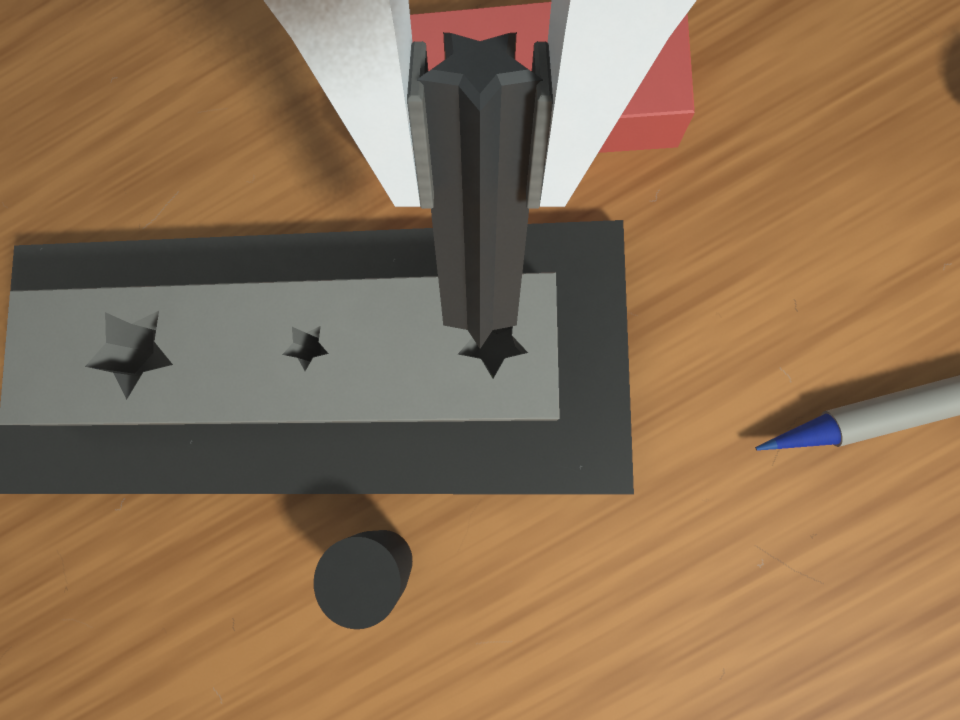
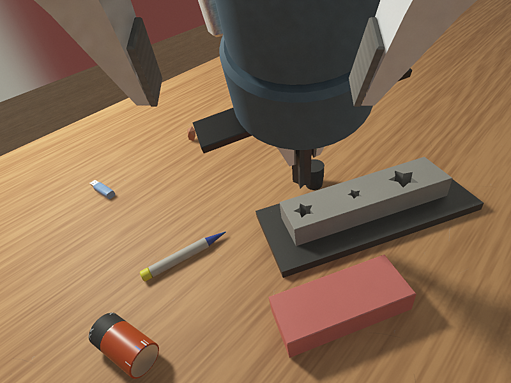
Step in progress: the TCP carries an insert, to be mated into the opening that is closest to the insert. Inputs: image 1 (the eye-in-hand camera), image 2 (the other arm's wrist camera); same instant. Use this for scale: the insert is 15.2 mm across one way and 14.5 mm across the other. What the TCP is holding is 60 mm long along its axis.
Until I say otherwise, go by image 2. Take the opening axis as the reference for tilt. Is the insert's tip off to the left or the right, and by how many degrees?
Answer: The left, 2°
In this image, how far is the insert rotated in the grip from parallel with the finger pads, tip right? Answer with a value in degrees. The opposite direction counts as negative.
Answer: 0
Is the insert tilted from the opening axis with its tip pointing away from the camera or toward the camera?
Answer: Away
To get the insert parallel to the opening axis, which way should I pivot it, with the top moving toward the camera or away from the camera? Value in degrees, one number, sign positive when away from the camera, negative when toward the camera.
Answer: 21
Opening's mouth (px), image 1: (492, 342)
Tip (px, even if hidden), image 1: (479, 317)
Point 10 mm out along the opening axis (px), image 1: (489, 336)
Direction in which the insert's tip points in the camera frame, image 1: [0.00, 0.46, 0.89]
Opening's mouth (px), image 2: (304, 210)
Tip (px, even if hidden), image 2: (302, 181)
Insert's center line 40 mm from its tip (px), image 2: (301, 155)
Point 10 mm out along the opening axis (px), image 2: (303, 202)
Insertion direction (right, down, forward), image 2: [0.15, 0.76, 0.64]
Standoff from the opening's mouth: 34.7 mm
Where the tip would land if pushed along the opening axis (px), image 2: (304, 210)
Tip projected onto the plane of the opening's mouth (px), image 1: (492, 341)
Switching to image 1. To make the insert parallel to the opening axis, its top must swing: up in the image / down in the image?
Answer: Down
